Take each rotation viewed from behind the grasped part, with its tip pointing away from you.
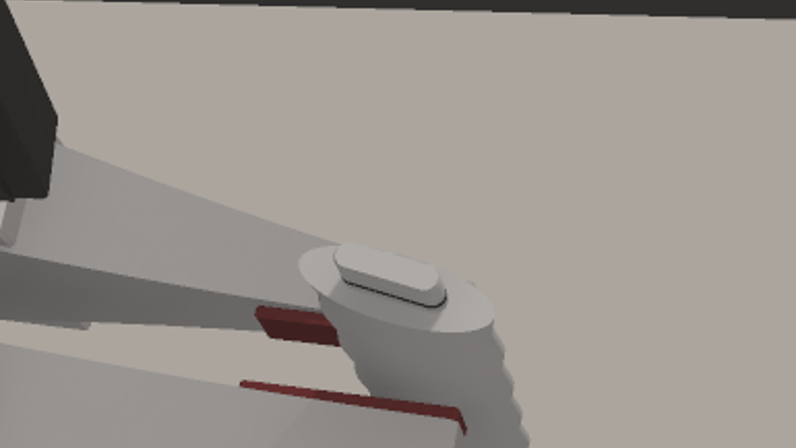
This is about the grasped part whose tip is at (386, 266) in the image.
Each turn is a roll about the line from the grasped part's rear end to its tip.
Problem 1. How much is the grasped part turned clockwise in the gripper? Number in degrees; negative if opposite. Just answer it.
-10.2
